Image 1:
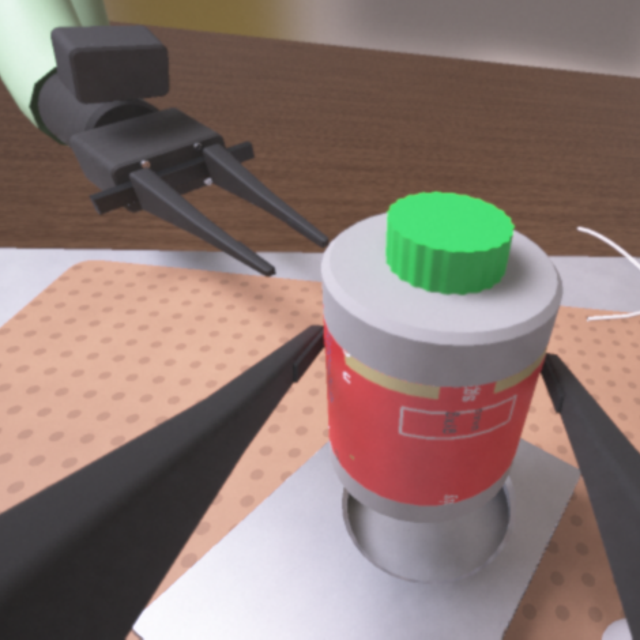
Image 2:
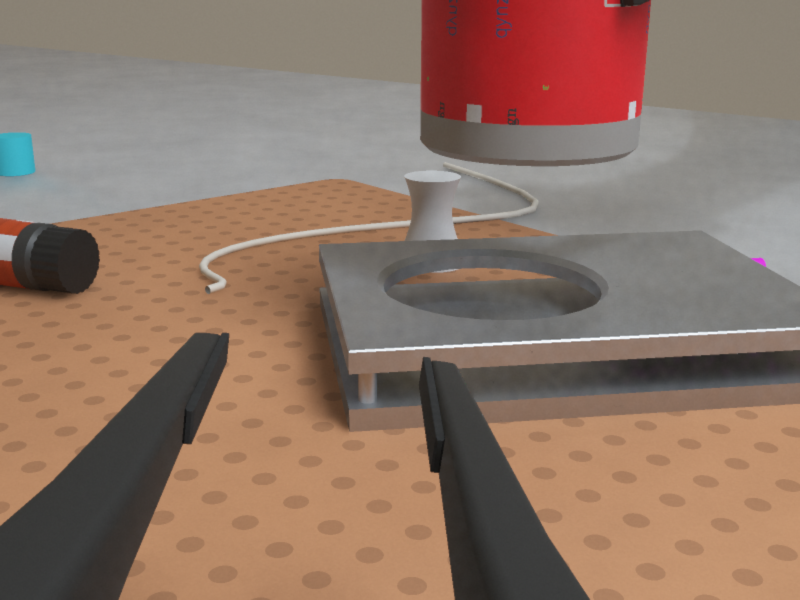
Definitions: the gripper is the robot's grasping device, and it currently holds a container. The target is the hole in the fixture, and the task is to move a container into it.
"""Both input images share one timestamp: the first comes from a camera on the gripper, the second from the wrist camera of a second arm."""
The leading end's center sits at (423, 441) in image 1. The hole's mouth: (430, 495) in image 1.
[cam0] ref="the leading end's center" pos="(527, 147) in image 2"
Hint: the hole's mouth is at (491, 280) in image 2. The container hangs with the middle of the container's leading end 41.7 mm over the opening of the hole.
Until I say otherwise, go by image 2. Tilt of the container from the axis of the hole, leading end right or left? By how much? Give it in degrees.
0.1° right

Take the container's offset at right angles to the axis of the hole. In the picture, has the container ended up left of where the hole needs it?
No

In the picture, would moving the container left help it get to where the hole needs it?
Yes
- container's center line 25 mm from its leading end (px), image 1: (429, 391)
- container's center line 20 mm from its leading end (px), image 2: (530, 78)
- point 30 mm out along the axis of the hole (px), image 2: (495, 185)
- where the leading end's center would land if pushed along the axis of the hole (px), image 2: (520, 280)
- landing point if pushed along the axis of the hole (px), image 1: (415, 508)

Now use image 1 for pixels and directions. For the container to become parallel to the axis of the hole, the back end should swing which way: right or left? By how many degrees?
0.1° left
